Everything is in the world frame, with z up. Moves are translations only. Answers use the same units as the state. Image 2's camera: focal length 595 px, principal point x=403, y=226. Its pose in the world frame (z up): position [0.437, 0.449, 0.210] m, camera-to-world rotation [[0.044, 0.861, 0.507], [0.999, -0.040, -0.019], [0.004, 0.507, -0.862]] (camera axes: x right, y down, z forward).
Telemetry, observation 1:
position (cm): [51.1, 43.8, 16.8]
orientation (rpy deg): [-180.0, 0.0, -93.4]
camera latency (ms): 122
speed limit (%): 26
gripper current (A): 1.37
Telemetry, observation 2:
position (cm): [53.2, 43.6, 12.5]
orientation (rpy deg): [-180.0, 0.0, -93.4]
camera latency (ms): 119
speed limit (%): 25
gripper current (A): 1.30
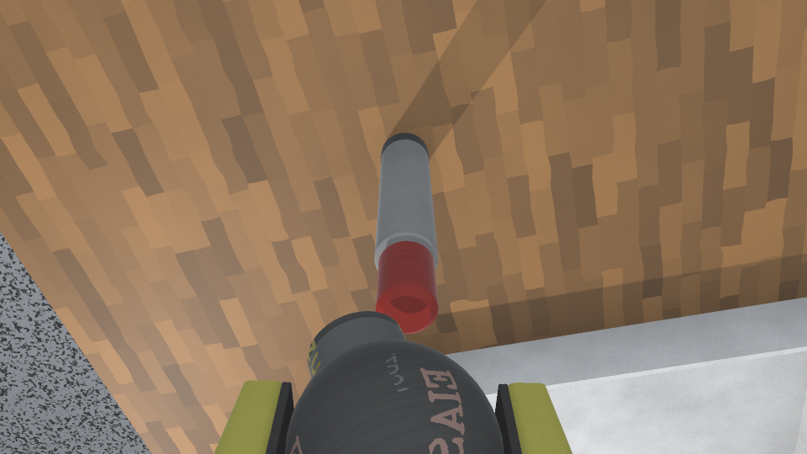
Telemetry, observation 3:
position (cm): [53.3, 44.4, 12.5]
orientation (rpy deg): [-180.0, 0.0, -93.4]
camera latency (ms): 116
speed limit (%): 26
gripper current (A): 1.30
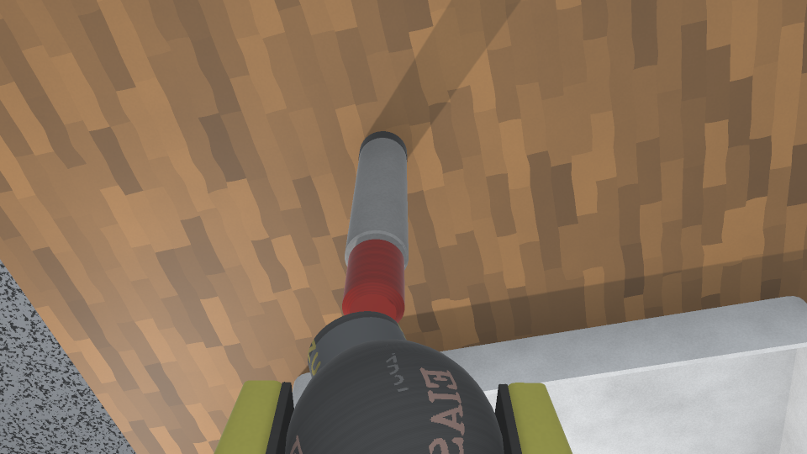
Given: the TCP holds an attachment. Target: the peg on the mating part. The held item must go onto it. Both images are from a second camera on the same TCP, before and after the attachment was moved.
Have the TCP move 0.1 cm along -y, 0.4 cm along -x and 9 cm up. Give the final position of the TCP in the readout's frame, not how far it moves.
[52.9, 44.3, 21.5]
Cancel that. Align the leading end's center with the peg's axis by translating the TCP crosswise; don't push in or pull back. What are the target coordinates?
[53.0, 44.8, 12.5]
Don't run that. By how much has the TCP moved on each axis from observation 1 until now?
[2.2, 0.6, -4.3]
